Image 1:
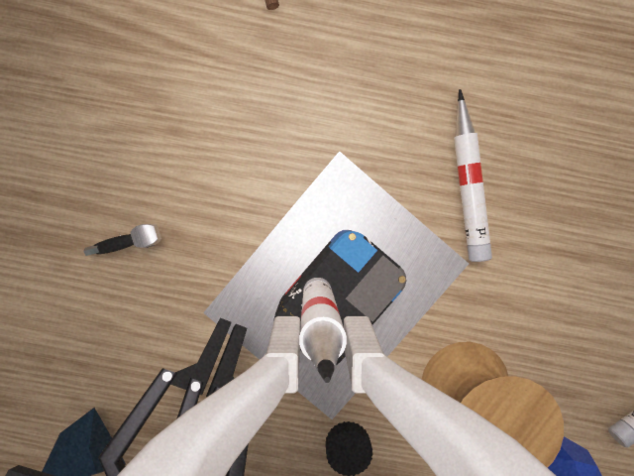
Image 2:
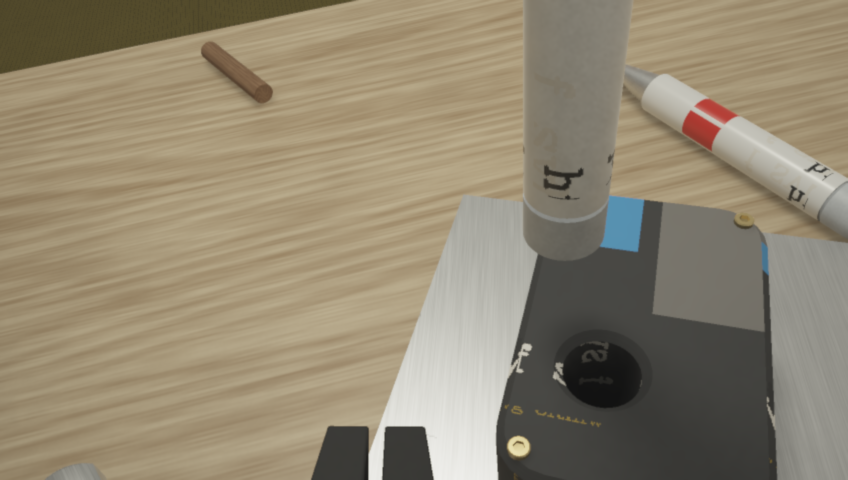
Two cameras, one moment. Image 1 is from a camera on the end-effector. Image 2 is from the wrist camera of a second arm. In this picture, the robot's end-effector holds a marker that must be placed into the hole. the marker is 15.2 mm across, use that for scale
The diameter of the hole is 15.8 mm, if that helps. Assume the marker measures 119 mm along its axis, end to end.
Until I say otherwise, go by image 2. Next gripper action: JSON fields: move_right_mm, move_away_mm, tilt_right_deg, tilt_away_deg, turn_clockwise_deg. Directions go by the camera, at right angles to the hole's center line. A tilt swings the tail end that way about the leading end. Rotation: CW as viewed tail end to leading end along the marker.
{"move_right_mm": 10.1, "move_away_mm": -12.3, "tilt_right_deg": 0, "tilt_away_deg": 0, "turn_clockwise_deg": 0}
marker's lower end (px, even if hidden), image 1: [317, 291]
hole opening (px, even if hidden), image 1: [317, 309]
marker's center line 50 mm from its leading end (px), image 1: [319, 312]
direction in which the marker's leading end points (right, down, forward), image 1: [0.00, -0.06, 1.00]
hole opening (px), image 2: [602, 368]
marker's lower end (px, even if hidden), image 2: [563, 234]
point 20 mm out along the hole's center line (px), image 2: [611, 307]
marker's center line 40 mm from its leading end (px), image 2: [574, 49]
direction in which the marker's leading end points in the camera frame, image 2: [0.10, 0.68, 0.72]
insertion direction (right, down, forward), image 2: [0.10, 0.68, 0.72]
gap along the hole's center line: 25.1 mm
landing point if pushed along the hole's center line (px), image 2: [558, 314]
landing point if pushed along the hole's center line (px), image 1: [316, 283]
